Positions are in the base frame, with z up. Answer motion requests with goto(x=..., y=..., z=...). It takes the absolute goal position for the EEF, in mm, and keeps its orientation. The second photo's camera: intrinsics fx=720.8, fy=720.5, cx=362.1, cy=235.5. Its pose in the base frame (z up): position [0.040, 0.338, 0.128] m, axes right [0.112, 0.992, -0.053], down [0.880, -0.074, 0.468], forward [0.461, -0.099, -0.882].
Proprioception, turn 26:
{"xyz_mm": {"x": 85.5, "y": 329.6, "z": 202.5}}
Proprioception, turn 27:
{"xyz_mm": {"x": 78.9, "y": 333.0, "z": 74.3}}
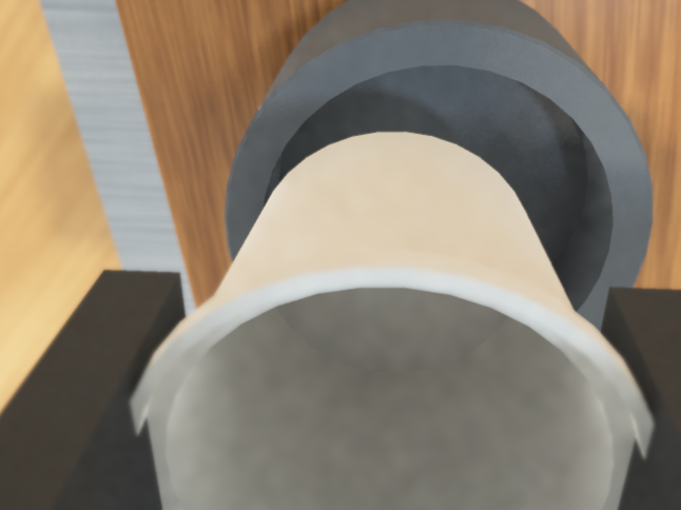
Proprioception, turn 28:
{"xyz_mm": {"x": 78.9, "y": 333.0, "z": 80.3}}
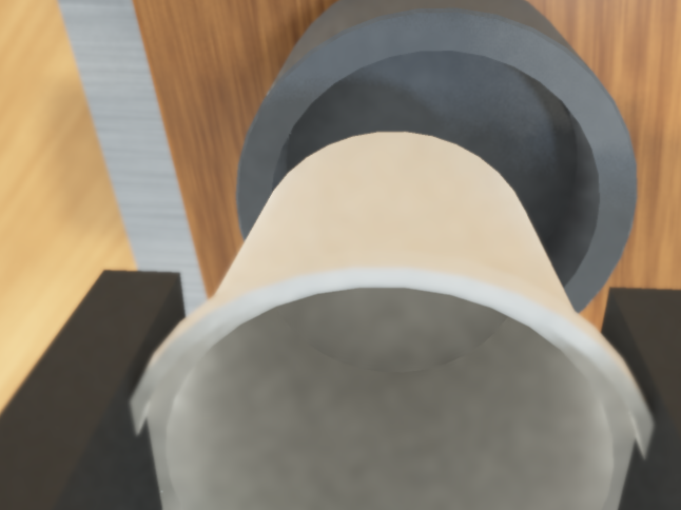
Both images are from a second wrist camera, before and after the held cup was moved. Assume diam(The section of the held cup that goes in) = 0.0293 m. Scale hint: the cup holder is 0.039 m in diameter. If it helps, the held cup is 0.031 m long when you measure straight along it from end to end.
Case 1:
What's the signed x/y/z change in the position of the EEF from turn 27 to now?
{"x": 0.0, "y": 0.0, "z": 6.0}
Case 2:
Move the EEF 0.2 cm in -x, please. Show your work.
Now at {"x": 78.9, "y": 333.0, "z": 80.3}
Move by {"x": -2.0, "y": 0.0, "z": 0.0}
x: 78.9 - 2.0 = 76.9
y: 333.0 + 0.0 = 333.0
z: 80.3 + 0.0 = 80.3
Answer: goto(x=76.9, y=333.0, z=80.3)
